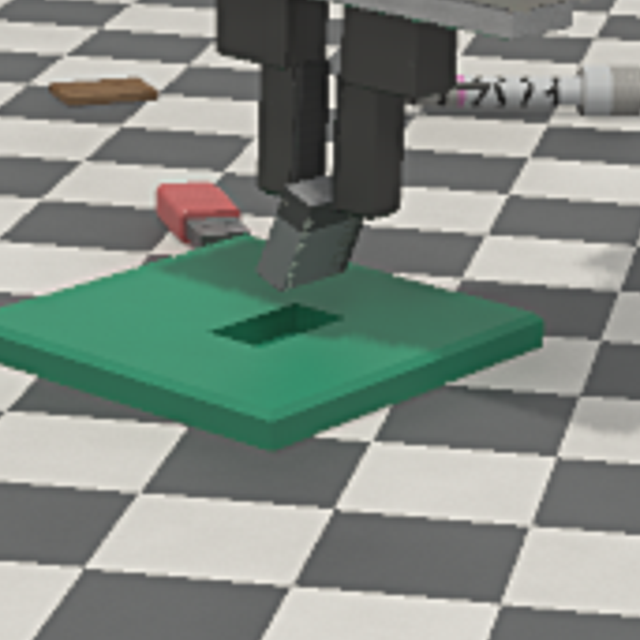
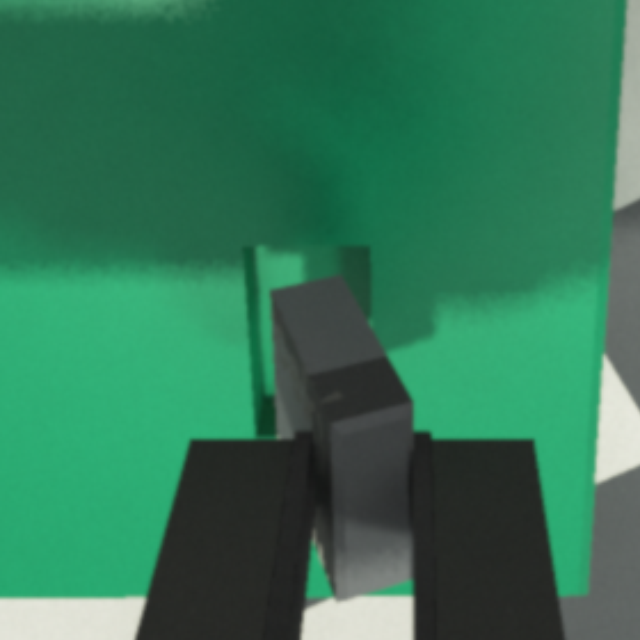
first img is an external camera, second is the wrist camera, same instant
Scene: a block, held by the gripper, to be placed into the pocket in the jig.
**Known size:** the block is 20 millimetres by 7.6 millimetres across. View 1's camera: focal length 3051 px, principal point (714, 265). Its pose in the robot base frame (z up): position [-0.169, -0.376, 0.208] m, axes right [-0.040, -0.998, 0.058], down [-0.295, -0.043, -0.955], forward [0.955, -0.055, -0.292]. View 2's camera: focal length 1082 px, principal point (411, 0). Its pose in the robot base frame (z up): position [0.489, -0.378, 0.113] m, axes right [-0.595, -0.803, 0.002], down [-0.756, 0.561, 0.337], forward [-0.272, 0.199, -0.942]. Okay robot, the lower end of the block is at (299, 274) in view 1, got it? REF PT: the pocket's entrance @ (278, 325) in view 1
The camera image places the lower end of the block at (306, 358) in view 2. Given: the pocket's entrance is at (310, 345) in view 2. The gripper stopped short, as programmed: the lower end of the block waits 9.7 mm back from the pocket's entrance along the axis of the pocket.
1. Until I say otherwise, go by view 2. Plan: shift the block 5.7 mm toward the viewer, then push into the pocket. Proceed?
Not yet. That move goes the wrong way. Tilt the block's tail end 20.7° to the left and 3.8° away from the viewer, pivoting on its leading end. Shift the block 5.7 mm away from the viewer. Then push it straight in.
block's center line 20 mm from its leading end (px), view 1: (328, 194)
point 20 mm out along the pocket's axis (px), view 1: (279, 232)
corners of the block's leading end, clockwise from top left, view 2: (276, 290), (331, 278), (335, 421), (283, 435)
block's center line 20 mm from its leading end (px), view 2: (367, 490)
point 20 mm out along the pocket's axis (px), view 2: (293, 473)
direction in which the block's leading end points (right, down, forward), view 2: [-0.36, -0.30, 0.88]
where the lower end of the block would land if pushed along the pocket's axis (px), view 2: (314, 303)
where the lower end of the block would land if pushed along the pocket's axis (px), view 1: (299, 319)
